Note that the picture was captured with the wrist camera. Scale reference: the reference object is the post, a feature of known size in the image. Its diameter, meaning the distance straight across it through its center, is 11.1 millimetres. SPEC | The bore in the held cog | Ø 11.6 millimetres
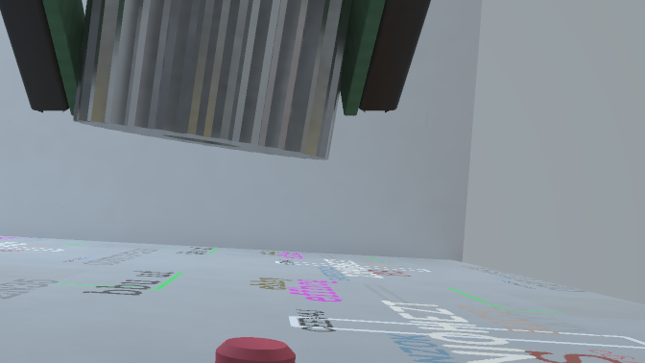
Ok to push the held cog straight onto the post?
No. Swing the held cog's back end 5.8° left and 4.0° away from the camera, pivoting on its leading end. Move the held cog 9.3 mm right and 6.3 mm toward the camera. Then guide it straight on.
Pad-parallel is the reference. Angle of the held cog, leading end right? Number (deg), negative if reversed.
-8.5
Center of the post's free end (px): (256, 343)
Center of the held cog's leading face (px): (201, 141)
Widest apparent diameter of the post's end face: 62 px
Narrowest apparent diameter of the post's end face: 12 px
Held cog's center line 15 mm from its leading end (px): (216, 36)
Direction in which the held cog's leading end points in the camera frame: [-0.15, 0.98, 0.14]
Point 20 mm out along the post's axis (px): (263, 199)
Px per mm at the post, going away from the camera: 1.4
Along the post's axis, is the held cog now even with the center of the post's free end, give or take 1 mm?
No
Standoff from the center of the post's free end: 28.2 mm
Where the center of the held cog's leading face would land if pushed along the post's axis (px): (192, 331)
